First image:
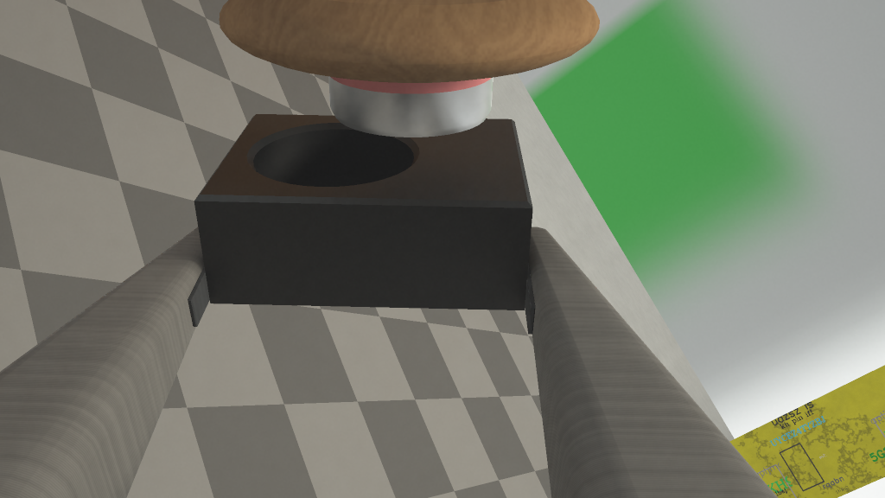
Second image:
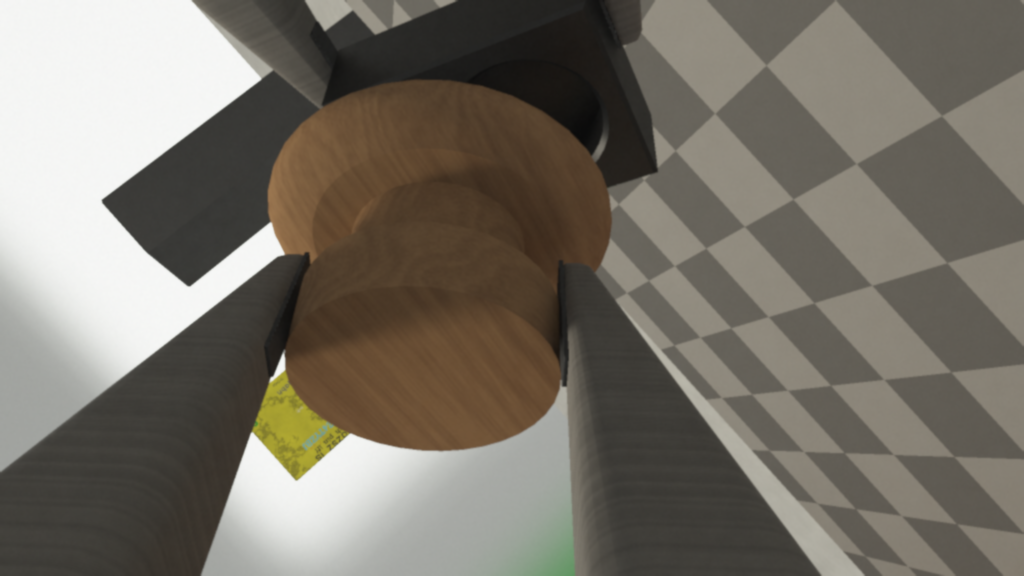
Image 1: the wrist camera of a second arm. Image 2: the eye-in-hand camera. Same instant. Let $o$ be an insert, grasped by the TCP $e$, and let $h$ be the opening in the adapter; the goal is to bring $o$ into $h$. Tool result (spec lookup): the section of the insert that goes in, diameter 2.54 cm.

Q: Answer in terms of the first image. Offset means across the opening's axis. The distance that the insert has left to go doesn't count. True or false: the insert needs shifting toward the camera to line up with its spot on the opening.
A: False

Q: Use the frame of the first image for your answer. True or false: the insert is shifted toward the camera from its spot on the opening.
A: True

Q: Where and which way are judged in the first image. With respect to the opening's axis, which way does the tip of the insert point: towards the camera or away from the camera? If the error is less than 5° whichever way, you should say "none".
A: none

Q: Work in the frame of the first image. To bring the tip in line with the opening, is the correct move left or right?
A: Left

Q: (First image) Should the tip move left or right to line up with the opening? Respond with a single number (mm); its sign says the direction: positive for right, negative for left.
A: -12.8
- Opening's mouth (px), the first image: [334, 151]
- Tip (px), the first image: [411, 111]
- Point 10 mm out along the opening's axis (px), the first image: [331, 94]
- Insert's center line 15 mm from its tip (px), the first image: [411, 14]
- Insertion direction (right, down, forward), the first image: [-0.02, 0.87, 0.49]
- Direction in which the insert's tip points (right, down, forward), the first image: [-0.02, 0.88, 0.47]
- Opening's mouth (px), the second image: [528, 129]
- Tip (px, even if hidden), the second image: [447, 166]
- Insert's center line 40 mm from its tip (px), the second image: [426, 346]
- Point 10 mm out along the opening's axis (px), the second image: [526, 164]
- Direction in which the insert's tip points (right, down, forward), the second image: [0.03, -0.74, 0.67]
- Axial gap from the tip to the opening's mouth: 8.7 mm
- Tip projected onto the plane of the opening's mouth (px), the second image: [451, 135]
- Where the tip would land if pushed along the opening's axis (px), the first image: [411, 162]

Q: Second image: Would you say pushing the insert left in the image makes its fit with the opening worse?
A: Yes

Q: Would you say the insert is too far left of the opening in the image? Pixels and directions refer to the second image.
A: Yes
